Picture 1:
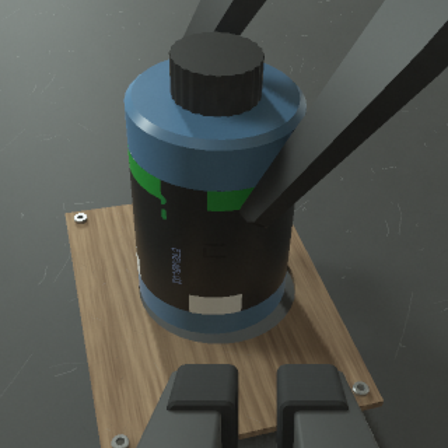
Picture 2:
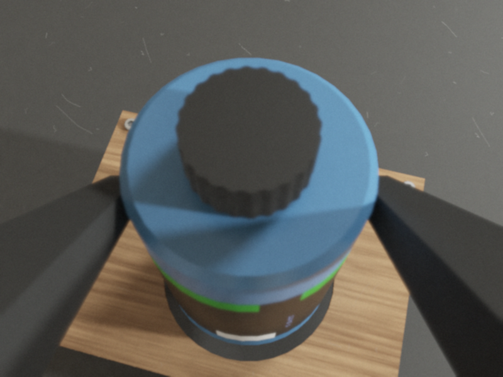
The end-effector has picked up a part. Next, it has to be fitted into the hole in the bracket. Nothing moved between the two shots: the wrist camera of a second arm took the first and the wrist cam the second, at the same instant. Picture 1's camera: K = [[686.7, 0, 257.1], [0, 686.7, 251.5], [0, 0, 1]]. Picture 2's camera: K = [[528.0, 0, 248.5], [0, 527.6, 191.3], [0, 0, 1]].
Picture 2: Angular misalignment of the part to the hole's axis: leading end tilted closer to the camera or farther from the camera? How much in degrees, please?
0°
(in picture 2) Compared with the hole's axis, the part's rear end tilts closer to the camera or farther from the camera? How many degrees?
0°
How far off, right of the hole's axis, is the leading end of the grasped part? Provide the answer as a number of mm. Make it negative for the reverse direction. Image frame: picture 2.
0.0
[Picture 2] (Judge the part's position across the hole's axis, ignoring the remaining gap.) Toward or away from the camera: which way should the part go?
Toward the camera
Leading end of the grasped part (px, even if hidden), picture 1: [212, 282]
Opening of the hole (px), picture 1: [217, 283]
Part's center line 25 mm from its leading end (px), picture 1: [213, 228]
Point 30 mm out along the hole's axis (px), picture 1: [219, 219]
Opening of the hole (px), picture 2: [248, 272]
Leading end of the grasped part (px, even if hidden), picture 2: [249, 264]
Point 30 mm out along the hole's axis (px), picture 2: [248, 243]
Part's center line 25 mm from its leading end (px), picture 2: [249, 240]
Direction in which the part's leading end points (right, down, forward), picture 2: [0.00, 0.40, 0.91]
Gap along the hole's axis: 1.6 mm
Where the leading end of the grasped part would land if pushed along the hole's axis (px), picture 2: [249, 266]
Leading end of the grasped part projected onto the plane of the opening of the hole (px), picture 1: [212, 285]
